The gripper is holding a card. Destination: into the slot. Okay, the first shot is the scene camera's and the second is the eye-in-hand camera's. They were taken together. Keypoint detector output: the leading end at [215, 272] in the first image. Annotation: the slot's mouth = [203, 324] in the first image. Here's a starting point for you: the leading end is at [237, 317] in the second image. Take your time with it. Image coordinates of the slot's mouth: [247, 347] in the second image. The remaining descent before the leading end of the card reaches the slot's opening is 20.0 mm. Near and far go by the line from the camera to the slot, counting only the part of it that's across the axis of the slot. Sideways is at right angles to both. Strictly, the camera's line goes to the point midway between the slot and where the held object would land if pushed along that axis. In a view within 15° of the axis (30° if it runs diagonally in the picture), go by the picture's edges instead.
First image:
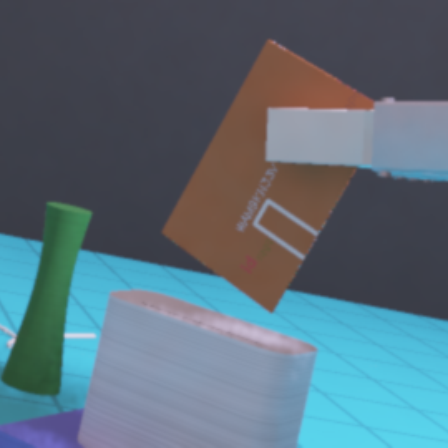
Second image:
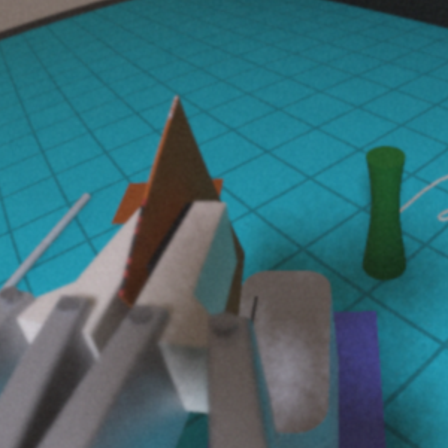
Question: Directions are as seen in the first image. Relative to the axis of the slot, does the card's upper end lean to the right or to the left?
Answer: Right
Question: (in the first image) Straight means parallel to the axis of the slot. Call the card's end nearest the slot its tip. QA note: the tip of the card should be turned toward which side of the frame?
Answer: Right
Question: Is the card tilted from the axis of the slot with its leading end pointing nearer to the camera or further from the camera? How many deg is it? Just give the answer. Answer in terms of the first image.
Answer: Further, 8°
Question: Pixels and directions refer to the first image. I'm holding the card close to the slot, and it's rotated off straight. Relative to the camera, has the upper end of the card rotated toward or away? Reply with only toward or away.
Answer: toward
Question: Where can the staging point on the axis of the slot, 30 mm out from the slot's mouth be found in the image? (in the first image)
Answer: [220, 246]
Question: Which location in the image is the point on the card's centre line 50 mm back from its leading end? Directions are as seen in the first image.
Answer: [279, 158]
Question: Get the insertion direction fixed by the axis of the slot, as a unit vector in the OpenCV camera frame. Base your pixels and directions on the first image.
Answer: [-0.22, 0.98, -0.01]
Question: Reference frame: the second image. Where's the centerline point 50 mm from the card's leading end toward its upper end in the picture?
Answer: [196, 257]
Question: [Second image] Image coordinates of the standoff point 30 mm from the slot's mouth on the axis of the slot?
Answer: [232, 300]
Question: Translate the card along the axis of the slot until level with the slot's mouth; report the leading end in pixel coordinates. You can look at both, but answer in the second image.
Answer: [247, 347]
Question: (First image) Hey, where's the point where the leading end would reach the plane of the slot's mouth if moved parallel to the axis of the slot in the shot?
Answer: [203, 324]
